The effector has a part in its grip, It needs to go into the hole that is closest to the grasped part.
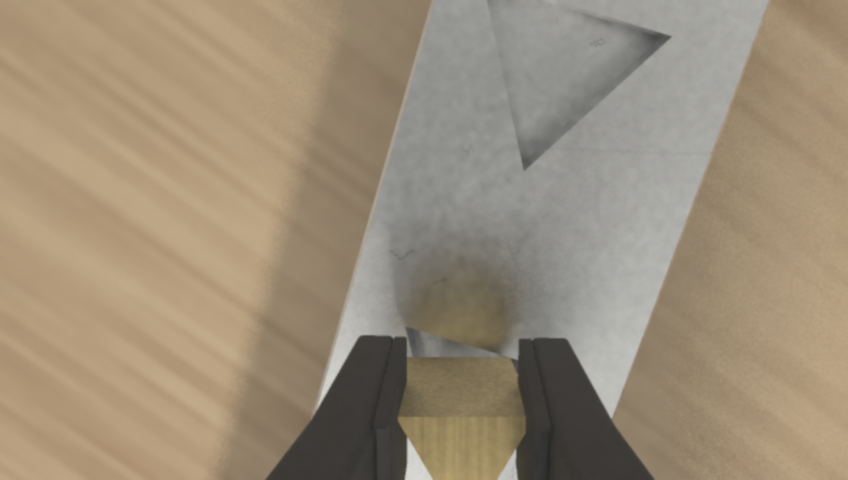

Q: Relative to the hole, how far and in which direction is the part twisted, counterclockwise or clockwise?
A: It's twisted 17° counterclockwise.

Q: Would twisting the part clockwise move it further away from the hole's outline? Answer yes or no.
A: No

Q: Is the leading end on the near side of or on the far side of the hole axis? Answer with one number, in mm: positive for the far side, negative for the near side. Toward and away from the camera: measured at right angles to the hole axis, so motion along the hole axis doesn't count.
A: 0

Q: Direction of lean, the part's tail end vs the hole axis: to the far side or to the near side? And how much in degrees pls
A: near side, 7°

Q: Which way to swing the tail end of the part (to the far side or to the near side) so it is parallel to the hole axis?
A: far side
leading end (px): [455, 387]
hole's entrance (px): [456, 378]
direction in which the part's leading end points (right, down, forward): [0.00, -0.10, 1.00]
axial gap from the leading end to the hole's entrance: 4 mm
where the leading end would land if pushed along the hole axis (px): [456, 378]
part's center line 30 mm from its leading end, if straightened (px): [453, 477]
